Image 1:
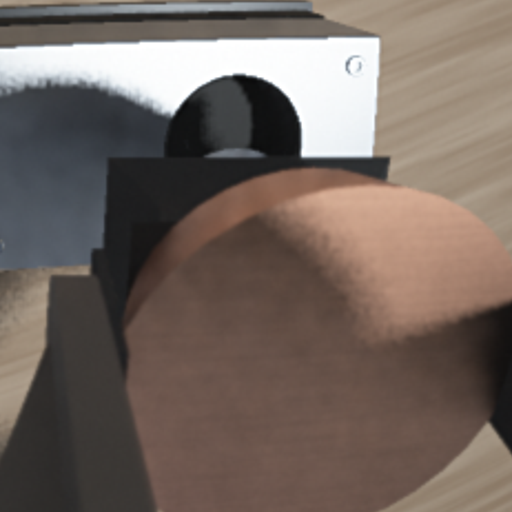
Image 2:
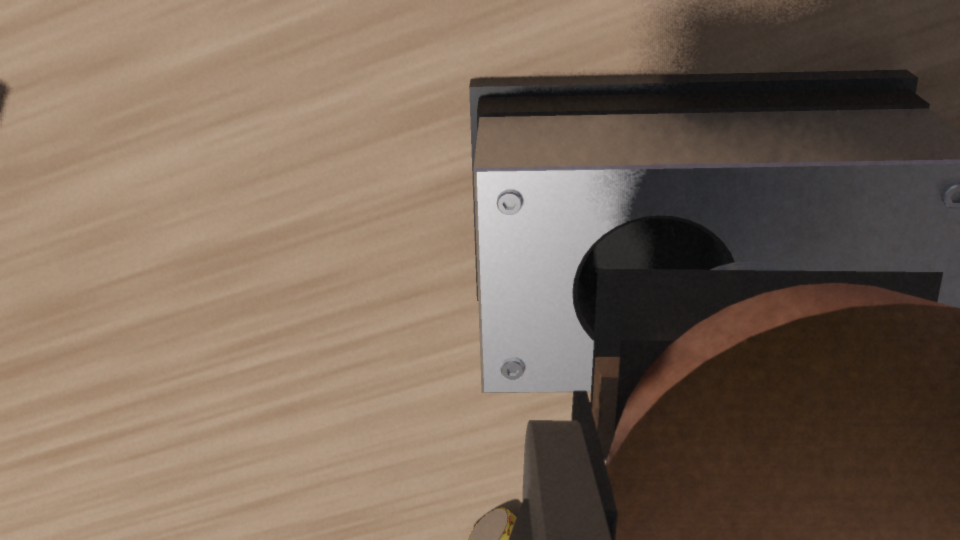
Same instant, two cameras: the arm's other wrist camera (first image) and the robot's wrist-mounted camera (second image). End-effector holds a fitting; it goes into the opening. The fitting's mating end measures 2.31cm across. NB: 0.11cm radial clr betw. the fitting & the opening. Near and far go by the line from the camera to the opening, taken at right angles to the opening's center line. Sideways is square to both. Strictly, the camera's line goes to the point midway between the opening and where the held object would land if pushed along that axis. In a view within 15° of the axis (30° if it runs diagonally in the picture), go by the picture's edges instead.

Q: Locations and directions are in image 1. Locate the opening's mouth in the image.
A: [235, 146]

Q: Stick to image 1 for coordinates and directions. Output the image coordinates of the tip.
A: [219, 201]

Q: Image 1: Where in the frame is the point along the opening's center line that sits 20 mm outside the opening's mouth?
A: [272, 177]

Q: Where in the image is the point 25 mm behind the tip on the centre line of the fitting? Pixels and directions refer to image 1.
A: [264, 273]

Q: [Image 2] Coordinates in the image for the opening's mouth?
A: [655, 291]

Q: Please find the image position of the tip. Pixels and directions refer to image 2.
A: [728, 320]

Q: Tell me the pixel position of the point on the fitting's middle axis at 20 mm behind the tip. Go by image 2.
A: [767, 385]

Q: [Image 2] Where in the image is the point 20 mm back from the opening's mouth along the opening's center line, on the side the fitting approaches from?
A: [673, 355]

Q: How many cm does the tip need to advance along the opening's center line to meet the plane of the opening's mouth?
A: 1.75 cm

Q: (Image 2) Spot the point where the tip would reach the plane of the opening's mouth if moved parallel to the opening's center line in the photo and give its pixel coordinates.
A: [707, 267]

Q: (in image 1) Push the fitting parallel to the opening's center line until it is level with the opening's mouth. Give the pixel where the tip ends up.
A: [192, 170]

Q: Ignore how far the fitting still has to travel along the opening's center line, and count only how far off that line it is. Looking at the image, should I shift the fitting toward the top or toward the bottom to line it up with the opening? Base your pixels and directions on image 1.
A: Shift it toward the top of the image.

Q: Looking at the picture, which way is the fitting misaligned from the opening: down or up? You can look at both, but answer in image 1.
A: Down

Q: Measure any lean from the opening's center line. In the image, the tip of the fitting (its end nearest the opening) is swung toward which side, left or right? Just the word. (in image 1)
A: right

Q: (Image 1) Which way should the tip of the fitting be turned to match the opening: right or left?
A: Left

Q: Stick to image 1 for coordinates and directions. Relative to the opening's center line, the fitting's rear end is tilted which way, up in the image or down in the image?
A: Down

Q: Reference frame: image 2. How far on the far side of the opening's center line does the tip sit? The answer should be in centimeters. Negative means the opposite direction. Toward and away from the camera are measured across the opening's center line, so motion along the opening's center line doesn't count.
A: -0.12

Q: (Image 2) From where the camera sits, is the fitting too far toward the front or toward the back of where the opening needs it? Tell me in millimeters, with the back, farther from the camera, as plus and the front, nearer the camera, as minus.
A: -1.2 mm

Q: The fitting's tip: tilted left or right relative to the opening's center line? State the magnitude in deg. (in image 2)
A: 4 degrees left

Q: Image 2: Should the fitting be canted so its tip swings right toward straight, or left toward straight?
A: Right
